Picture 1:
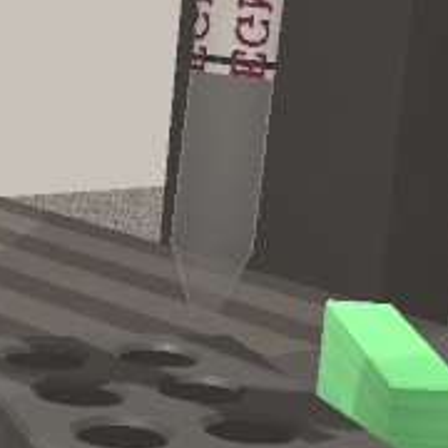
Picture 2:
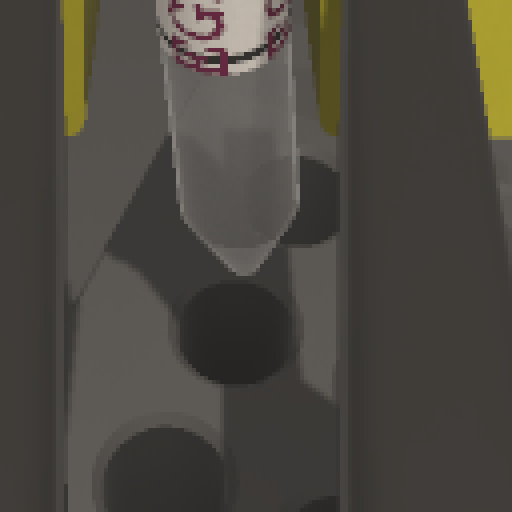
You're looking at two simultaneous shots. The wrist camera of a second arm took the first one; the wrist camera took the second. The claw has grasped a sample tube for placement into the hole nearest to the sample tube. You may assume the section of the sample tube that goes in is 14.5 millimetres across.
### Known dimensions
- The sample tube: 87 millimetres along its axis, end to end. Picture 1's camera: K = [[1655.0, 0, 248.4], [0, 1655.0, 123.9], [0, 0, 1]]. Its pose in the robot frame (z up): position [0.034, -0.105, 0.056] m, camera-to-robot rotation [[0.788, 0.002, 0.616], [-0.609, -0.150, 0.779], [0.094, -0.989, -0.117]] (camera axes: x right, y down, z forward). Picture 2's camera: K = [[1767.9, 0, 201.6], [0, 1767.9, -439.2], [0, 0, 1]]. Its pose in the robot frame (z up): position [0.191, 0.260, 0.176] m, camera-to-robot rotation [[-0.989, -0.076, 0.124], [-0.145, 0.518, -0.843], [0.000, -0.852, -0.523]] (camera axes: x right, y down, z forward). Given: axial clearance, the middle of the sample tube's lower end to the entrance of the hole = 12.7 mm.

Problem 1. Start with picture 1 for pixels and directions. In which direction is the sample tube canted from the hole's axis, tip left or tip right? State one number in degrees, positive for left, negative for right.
1
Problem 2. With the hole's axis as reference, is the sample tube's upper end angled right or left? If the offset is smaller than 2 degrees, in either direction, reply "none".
none
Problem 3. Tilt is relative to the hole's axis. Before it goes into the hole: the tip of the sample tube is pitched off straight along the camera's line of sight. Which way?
Toward the lens
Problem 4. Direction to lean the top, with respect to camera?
Toward the camera.
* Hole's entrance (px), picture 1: (201, 388)
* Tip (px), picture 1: (203, 318)
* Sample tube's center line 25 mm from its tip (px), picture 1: (220, 177)
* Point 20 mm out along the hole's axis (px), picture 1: (211, 277)
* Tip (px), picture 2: (245, 263)
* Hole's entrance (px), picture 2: (235, 326)
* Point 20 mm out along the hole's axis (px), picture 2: (237, 223)
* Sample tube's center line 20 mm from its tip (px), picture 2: (235, 158)
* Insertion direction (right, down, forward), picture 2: [0.00, 0.85, 0.52]
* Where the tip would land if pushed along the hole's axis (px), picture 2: (243, 327)
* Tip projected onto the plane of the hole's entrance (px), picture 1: (196, 389)
